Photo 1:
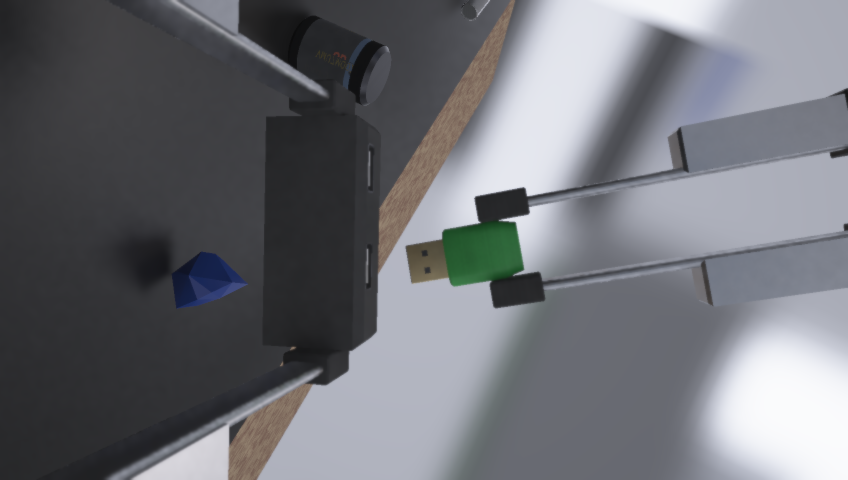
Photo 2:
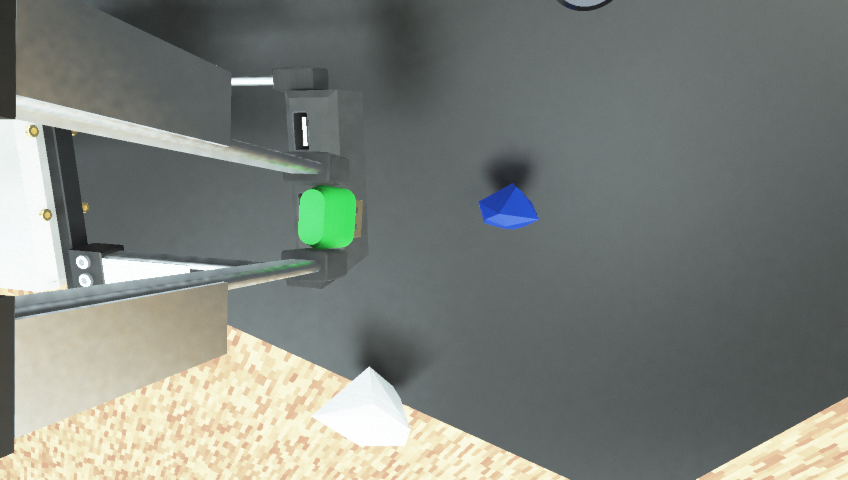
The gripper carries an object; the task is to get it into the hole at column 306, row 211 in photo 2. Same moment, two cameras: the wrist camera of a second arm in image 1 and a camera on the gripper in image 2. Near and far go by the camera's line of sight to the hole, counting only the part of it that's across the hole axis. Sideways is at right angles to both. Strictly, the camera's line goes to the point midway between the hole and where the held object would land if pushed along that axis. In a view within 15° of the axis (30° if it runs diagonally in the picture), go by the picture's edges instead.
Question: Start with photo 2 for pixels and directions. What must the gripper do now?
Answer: Swing the object's tail end 10° down in the image and 5° away from the camera, pivoting on its tip. Turn it 2° counterclockwise, as seen from its tail end. Shift the object 9.3 mm up in the image and 18.4 mm away from the camera. Then push it straight in.
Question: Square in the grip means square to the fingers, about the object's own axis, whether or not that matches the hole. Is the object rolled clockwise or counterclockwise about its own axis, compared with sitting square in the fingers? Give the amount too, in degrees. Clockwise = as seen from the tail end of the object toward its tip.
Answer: clockwise, 2°
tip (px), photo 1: (409, 264)
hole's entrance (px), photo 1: (368, 266)
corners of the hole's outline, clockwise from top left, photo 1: (366, 244), (371, 243), (370, 287), (366, 289)
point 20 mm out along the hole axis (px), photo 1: (440, 268)
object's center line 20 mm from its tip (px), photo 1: (472, 253)
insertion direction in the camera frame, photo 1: [-0.98, -0.03, 0.18]
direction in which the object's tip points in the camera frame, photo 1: [-0.97, 0.17, 0.18]
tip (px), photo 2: (355, 218)
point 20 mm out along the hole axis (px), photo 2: (279, 222)
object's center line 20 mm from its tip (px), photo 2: (332, 217)
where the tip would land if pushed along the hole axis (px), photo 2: (362, 214)
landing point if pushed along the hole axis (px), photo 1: (386, 263)
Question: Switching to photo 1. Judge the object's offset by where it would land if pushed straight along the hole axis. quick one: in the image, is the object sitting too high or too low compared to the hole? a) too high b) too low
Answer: a
